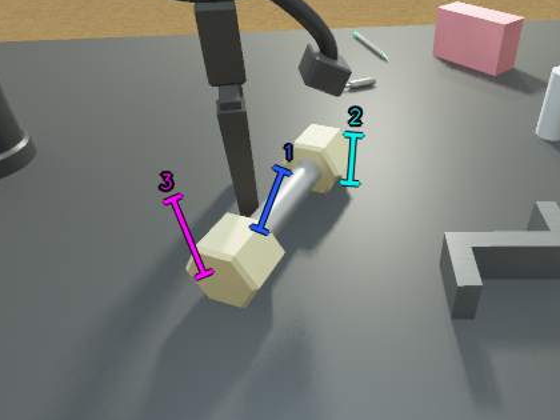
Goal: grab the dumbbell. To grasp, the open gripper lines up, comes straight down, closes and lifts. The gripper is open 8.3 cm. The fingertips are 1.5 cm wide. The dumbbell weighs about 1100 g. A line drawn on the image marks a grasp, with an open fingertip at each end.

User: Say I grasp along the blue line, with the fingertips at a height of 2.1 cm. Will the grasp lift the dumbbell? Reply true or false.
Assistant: false
